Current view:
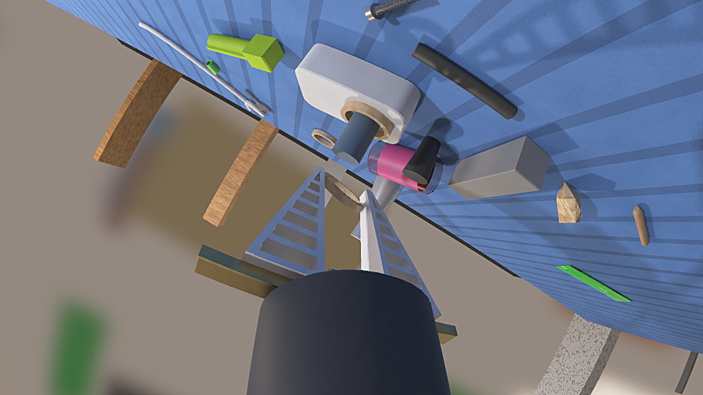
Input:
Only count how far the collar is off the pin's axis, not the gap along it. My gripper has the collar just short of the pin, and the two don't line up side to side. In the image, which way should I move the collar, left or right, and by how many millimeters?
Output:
Left, 9 mm
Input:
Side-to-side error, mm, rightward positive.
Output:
9 mm
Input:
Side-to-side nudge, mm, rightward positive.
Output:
-9 mm
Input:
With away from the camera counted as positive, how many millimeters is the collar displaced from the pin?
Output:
16 mm
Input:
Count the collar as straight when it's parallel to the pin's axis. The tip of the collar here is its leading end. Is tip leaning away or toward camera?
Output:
toward
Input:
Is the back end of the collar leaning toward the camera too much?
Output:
No
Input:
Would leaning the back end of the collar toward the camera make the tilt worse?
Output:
No
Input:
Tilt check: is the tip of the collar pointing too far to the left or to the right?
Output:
right
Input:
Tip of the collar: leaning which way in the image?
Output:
Right
